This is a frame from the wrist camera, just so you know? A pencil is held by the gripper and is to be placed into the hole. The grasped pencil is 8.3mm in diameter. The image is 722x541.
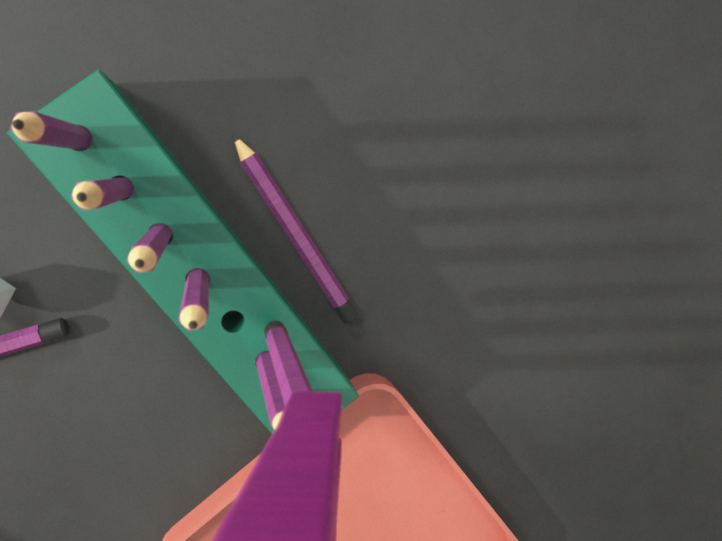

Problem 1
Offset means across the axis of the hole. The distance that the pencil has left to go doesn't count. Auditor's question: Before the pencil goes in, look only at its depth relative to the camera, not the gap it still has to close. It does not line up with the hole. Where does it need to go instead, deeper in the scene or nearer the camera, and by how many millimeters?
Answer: Nearer the camera, 5.5 mm
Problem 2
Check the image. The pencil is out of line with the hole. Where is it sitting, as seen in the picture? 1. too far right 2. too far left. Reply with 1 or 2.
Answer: 1
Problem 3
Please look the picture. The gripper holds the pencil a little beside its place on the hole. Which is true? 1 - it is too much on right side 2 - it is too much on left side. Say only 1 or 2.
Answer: 1
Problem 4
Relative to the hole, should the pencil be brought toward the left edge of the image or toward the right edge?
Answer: It should be brought toward the left edge.
